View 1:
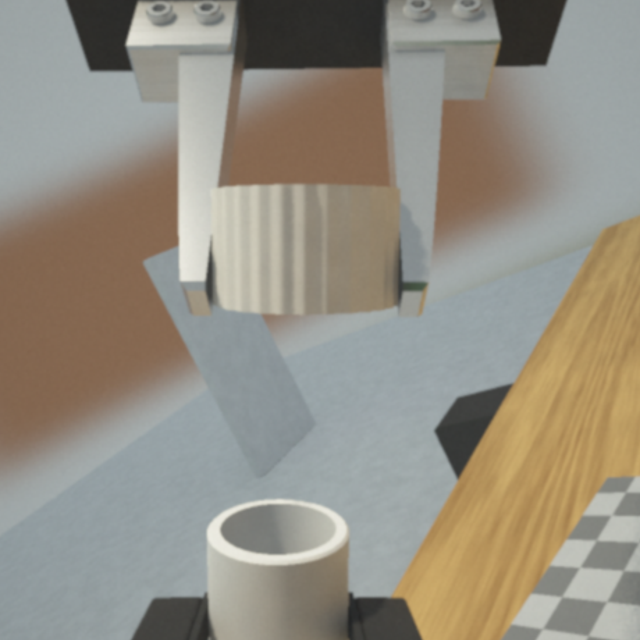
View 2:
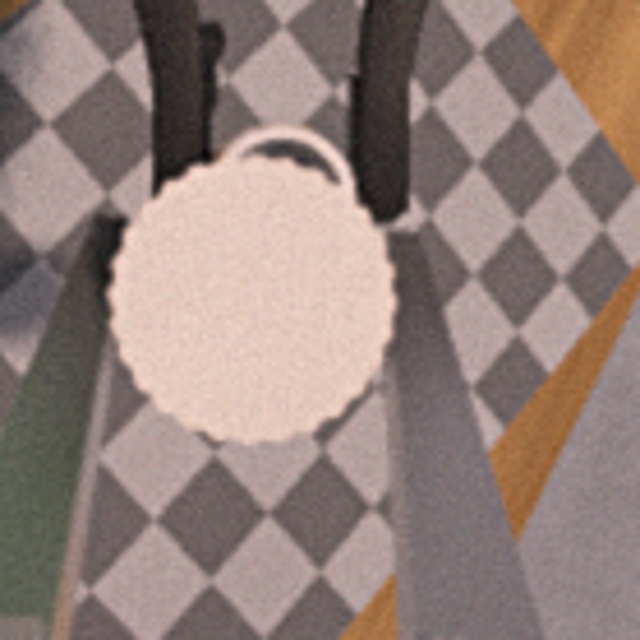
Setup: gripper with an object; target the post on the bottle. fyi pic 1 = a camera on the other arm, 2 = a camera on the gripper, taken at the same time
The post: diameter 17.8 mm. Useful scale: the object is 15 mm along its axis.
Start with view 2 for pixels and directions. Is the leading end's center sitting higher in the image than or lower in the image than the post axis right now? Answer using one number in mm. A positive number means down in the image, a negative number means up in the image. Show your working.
Leading end at (252, 297), post at (282, 198)
Gap along the axis ≈ 27.0 mm
Pushed straight on, it lands at (252, 297)
Its miss has a component of 98.6 px down in the image
Scale that way ≈ 8.38 px/mm
Offset = 98.6 / 8.38 = 11.8 mm
Answer: +11.8
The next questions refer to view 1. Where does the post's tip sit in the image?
(278, 527)
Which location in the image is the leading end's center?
(305, 303)
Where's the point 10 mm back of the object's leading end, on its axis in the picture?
(305, 228)
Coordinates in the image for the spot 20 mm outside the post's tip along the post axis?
(277, 371)
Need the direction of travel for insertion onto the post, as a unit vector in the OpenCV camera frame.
[0.00, 0.99, 0.16]
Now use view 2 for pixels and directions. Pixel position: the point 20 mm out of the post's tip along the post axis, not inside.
(286, 184)
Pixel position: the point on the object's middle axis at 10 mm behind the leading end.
(252, 298)
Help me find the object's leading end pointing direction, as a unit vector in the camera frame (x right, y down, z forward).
[-0.02, 0.07, 1.00]
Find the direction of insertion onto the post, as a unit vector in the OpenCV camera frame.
[-0.02, 0.07, 1.00]
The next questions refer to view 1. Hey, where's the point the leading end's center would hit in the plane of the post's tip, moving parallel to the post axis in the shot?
(304, 490)
